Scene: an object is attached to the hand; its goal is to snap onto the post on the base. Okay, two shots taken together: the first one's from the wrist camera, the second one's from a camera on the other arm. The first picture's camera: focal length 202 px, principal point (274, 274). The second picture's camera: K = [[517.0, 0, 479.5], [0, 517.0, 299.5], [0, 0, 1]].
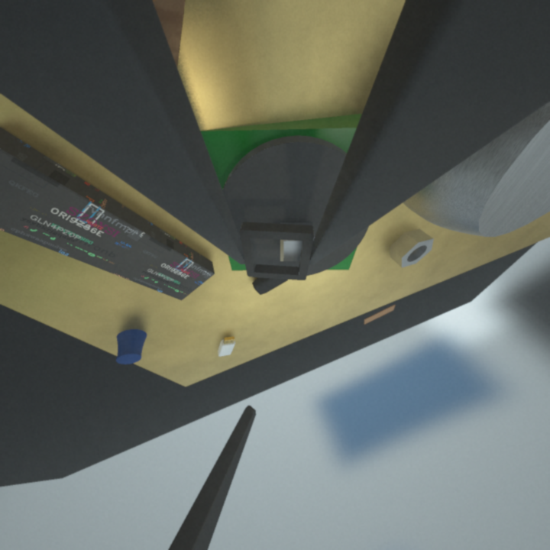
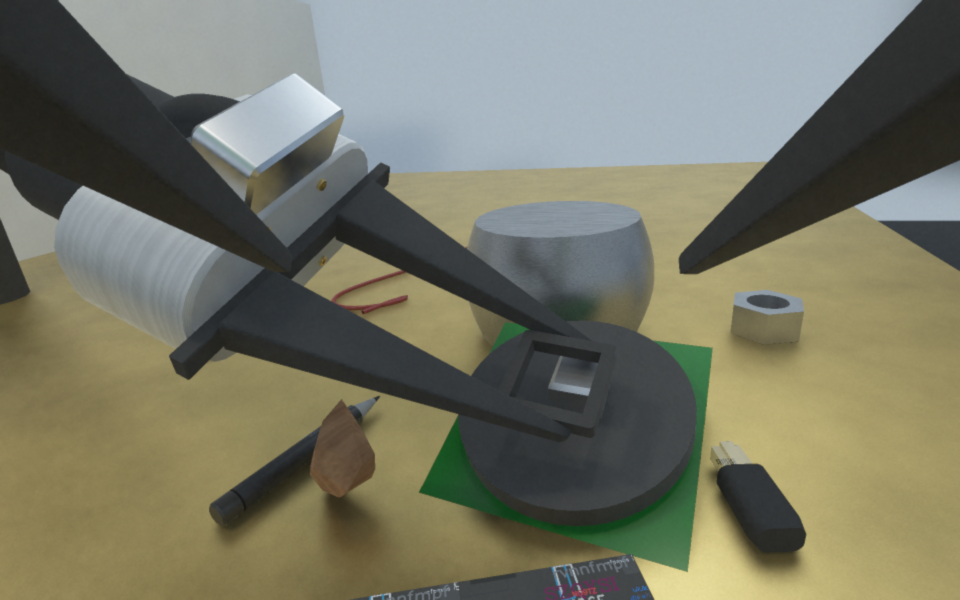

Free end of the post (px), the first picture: (296, 251)
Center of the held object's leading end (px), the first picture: (277, 249)
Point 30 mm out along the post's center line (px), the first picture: (300, 289)
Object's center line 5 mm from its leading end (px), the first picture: (276, 255)
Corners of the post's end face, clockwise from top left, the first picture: (283, 241), (311, 240), (308, 261), (283, 261)
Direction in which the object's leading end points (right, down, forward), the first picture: [0.09, -0.77, 0.63]
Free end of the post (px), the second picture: (578, 370)
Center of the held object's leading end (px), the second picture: (557, 385)
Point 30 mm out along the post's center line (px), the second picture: (571, 316)
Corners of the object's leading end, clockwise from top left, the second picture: (527, 339), (617, 356), (593, 439), (495, 414)
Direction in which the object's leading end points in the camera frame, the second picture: [0.19, 0.69, 0.69]
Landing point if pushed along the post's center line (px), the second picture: (558, 391)
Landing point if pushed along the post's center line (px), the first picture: (277, 245)
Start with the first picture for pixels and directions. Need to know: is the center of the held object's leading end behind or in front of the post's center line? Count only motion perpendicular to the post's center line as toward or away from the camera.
In front
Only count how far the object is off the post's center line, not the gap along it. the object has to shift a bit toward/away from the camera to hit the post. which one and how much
away, 6 mm
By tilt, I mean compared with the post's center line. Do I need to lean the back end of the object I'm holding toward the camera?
Yes.
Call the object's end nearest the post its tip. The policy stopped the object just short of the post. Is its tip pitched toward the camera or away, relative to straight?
Its tip is pitched toward the camera.
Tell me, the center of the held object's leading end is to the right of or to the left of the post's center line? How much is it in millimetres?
12 mm left
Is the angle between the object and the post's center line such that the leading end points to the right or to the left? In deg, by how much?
5 degrees right
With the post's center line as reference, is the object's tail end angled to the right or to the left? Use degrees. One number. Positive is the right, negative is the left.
-5
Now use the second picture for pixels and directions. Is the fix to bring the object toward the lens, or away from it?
Away from the lens, 10 mm.
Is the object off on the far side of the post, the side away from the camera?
No
